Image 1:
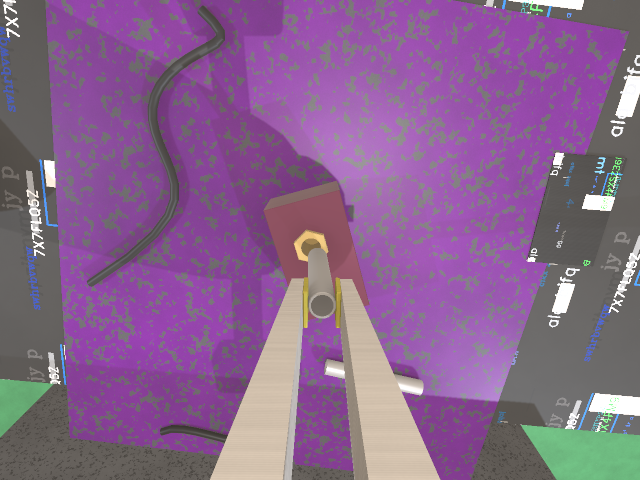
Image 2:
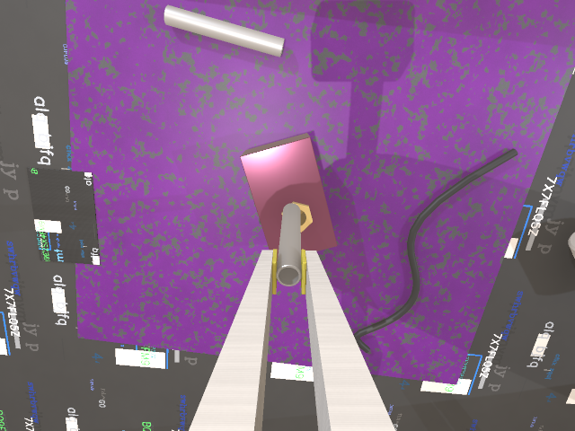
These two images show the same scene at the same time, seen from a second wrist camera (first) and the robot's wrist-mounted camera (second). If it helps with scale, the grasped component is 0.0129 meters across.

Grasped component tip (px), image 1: (317, 257)
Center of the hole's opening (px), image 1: (311, 247)
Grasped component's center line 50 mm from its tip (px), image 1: (319, 280)
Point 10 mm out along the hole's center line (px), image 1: (310, 252)
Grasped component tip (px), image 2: (291, 211)
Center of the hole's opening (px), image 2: (297, 218)
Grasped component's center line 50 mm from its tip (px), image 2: (290, 242)
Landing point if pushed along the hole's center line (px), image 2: (291, 210)
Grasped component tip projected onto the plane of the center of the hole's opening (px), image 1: (317, 255)
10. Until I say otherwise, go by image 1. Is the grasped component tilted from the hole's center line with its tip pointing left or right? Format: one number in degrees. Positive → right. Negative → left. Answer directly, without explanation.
-1
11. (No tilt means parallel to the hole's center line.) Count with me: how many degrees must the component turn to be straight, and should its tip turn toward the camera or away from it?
5 degrees, toward the camera.
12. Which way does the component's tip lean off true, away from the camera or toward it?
Away
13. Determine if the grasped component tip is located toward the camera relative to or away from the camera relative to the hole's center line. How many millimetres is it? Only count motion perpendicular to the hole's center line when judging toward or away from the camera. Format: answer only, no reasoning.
Away, 5.7 mm
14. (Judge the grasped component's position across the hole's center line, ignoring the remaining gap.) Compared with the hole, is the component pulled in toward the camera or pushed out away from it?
Pushed out
